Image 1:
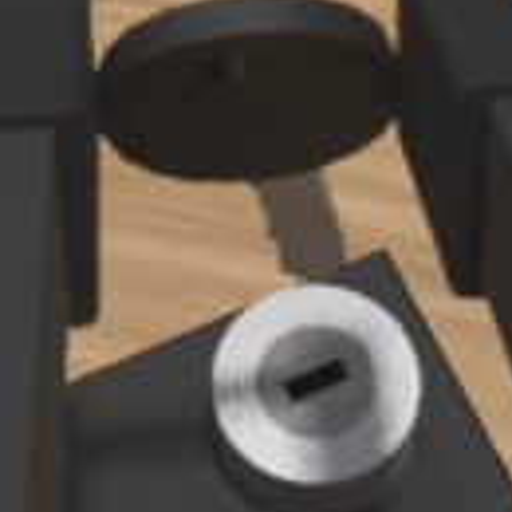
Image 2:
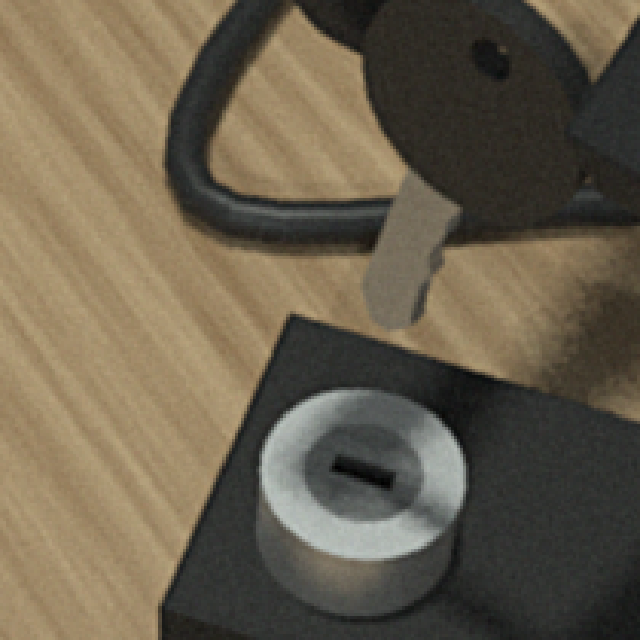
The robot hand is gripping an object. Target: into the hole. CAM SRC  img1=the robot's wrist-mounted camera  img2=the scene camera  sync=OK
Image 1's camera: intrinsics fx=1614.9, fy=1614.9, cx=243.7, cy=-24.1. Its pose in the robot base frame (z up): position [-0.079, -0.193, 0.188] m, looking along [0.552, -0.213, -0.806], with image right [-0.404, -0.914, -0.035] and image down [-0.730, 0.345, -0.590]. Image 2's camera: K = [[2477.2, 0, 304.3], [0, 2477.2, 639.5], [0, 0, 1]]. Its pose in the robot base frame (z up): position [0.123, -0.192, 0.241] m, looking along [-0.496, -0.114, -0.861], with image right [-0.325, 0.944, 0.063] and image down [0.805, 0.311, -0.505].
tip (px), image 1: [315, 267]
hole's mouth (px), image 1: [315, 380]
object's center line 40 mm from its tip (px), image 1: [229, 45]
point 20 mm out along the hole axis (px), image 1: [315, 297]
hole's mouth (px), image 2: [363, 472]
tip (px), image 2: [386, 318]
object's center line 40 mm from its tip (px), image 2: [503, 46]
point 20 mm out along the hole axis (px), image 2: [380, 356]
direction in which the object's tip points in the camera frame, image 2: [-0.21, 0.44, 0.87]
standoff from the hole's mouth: 26.0 mm
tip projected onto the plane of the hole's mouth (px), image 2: [363, 473]
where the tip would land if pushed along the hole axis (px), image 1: [315, 380]
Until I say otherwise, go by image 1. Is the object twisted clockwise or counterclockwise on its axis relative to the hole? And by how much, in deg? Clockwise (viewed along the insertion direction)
clockwise, 19°
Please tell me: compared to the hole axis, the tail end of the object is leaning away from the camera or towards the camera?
towards
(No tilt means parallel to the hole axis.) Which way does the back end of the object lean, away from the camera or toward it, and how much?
Toward the camera, 3 degrees.
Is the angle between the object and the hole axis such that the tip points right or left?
right
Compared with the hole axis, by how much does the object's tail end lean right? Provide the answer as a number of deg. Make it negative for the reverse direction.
-9
